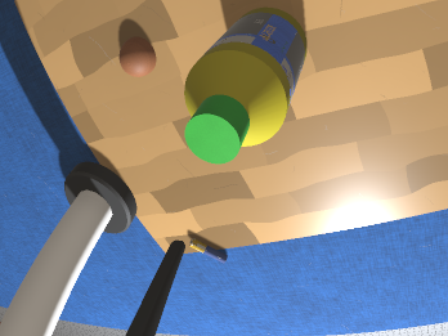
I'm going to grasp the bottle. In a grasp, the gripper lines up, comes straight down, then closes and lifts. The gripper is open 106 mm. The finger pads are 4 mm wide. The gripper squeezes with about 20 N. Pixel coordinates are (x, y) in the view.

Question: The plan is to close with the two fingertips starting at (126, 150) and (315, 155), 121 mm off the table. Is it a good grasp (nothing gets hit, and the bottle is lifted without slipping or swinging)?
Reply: No.
